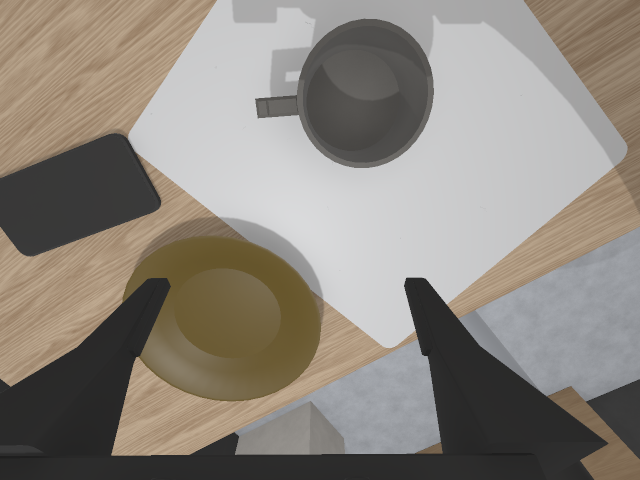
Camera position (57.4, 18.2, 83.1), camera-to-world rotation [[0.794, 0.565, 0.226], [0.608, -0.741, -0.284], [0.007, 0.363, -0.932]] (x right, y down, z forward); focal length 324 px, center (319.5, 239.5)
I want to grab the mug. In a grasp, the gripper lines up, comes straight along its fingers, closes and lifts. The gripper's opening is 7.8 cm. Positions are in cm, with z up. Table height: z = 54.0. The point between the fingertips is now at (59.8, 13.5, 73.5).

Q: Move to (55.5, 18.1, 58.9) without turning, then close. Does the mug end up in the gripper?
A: Yes.
